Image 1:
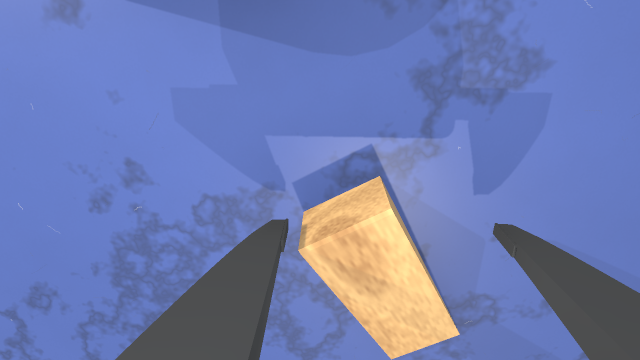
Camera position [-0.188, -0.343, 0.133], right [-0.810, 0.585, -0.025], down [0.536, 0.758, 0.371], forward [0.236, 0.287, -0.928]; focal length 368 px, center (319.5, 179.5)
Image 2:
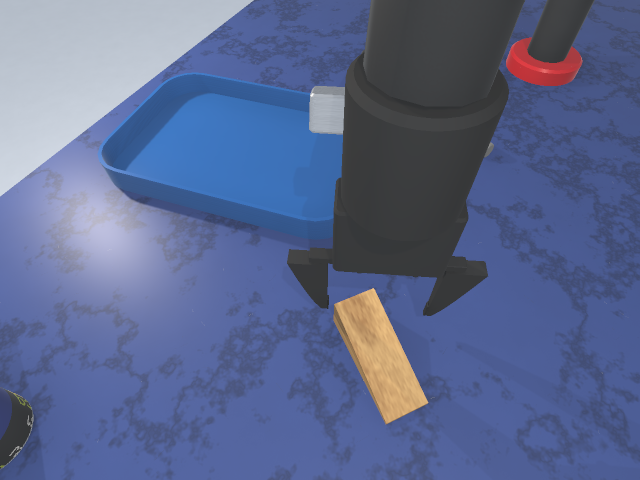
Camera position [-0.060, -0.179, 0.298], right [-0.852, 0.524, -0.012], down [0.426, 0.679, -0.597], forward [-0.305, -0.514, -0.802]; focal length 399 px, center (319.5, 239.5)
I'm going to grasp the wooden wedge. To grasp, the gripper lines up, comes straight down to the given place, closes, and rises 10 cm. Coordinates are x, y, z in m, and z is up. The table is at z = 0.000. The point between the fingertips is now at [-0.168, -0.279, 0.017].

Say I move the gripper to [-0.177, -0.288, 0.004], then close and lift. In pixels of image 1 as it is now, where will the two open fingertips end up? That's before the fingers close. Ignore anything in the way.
[294, 177] and [490, 180]

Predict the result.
A finger catches its edge, and pushes it aside.

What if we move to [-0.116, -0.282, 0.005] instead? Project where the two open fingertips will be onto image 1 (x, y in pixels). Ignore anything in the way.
[187, 268] and [361, 272]

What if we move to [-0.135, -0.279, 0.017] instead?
[218, 268] and [411, 273]
